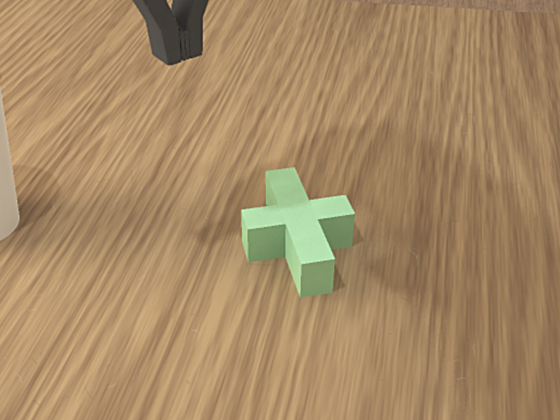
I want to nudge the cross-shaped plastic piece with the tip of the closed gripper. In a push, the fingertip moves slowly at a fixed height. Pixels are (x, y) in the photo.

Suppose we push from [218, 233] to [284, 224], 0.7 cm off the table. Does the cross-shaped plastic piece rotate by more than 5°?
Yes.
